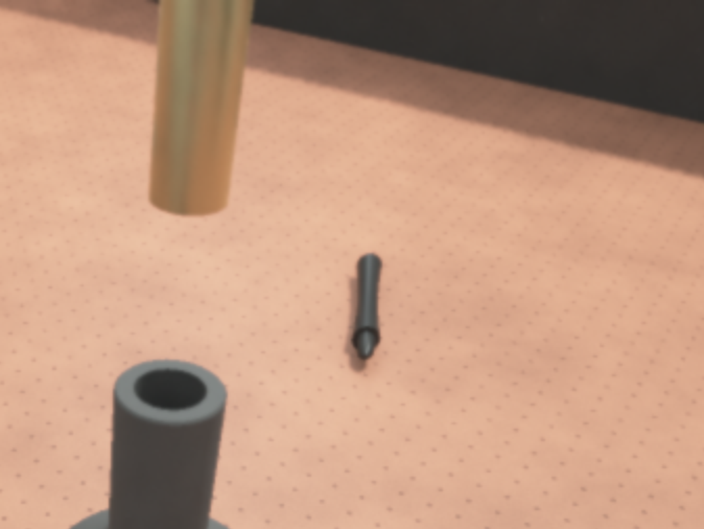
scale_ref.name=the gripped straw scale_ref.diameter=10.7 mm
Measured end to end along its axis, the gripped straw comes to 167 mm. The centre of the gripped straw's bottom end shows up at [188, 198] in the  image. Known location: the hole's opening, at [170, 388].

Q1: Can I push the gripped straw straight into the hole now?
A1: Yes. It's lined up and straight, so guide it straight in.
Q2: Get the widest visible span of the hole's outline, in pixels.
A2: 74
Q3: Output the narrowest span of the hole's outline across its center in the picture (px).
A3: 42
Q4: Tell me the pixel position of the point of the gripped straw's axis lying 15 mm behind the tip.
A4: [199, 72]
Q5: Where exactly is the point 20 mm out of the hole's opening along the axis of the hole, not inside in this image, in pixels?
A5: [181, 266]
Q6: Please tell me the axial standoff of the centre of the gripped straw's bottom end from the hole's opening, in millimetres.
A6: 29.2
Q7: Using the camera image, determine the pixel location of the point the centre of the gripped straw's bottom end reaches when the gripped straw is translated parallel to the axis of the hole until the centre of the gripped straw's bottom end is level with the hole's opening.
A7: [170, 388]
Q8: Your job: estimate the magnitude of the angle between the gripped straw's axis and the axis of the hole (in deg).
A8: 0
